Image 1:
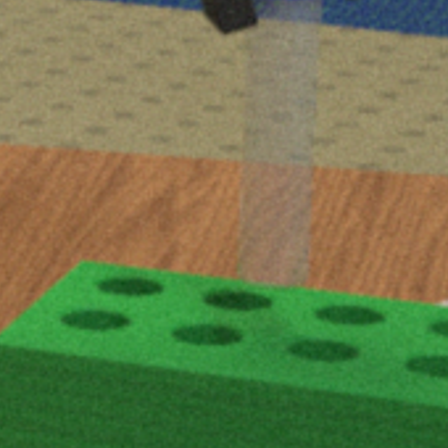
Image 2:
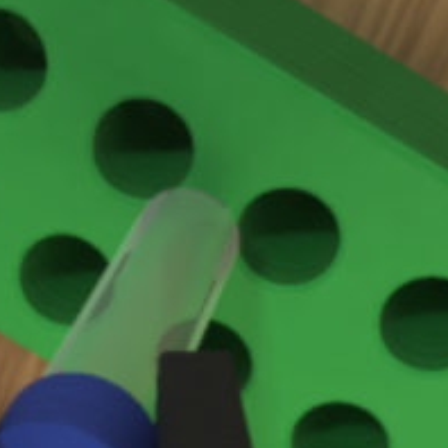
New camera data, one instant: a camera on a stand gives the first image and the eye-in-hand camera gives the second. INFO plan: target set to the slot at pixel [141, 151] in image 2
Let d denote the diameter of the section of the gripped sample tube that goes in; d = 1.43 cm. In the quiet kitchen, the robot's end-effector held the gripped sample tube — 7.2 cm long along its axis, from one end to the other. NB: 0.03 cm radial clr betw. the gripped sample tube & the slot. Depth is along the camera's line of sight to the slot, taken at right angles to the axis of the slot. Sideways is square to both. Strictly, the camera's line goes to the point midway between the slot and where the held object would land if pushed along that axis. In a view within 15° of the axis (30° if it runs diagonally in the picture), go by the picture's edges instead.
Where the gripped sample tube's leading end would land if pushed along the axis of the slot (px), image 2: [204, 203]

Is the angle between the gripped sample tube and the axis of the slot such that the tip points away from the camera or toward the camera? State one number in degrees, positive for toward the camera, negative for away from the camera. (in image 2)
0.1
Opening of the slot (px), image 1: [323, 347]
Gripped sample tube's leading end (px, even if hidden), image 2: [188, 235]
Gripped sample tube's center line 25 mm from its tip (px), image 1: [277, 162]

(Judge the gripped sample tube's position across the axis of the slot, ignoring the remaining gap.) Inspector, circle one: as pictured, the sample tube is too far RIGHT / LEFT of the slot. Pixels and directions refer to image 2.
Right

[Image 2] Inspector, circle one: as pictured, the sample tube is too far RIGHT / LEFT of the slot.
Right
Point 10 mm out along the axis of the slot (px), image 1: [325, 301]
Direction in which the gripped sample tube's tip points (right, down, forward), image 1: [0.00, 0.97, 0.24]
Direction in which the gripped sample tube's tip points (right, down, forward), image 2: [0.26, -0.49, 0.83]
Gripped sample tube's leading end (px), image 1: [272, 280]
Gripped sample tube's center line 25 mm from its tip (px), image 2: [150, 309]
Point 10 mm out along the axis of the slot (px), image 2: [126, 174]

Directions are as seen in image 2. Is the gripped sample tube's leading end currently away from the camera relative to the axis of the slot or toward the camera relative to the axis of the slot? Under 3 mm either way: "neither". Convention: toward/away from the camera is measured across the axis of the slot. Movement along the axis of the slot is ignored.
neither
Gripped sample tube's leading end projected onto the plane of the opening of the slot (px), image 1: [269, 337]

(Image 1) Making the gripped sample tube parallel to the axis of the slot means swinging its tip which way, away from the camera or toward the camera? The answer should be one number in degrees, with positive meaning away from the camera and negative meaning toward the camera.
0.1
